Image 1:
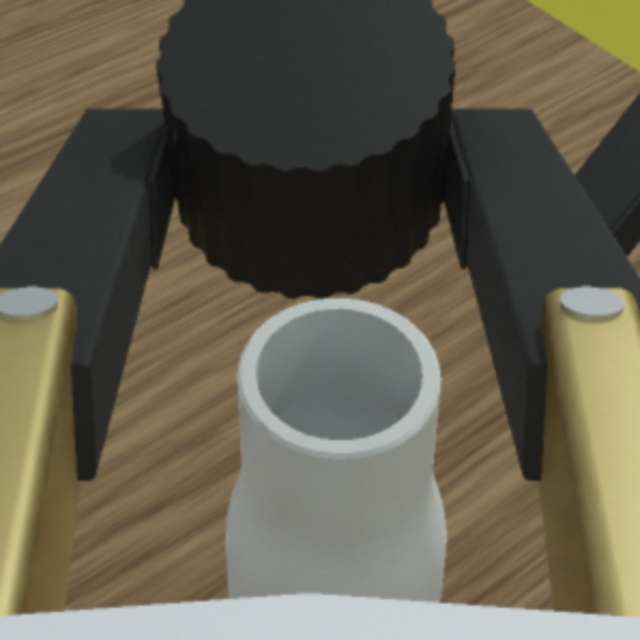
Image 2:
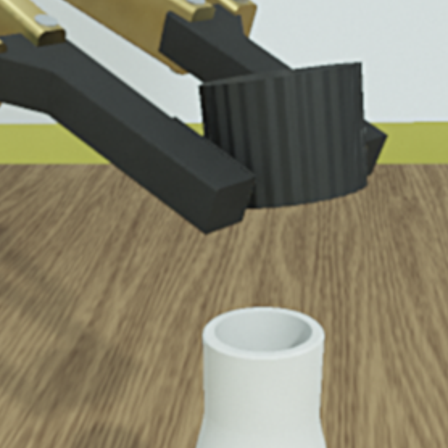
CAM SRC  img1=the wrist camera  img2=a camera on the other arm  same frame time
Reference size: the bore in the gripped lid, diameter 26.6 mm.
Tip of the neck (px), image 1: (339, 371)
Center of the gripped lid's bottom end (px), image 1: (310, 185)
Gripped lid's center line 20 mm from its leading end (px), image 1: (306, 64)
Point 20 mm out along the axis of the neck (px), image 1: (341, 256)
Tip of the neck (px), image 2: (263, 330)
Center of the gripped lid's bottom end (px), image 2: (288, 193)
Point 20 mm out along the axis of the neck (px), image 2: (265, 238)
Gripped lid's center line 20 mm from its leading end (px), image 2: (279, 82)
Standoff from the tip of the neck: 28.6 mm
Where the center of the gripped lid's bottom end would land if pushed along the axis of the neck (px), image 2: (283, 328)
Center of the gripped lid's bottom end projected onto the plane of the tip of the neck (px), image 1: (310, 354)

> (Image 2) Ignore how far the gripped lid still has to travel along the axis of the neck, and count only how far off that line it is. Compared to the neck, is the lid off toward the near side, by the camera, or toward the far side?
Toward the far side, 1.1 mm.

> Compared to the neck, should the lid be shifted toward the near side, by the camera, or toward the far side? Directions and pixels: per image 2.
Toward the near side, 1.1 mm.

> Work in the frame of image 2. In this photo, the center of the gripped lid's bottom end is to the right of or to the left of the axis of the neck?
Right

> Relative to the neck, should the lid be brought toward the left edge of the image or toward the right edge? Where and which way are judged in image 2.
It should be brought toward the left edge.

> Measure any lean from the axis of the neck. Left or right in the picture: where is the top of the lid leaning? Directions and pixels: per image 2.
Left

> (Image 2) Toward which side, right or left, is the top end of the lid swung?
left

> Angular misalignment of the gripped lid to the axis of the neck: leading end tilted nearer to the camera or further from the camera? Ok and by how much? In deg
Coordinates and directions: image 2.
Nearer, 7°

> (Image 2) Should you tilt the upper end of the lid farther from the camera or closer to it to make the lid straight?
closer

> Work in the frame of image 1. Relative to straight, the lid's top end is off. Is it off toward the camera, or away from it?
toward

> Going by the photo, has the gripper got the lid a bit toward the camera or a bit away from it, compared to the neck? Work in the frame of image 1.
A bit away from the camera, 2.6 mm.

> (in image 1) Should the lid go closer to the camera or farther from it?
Closer
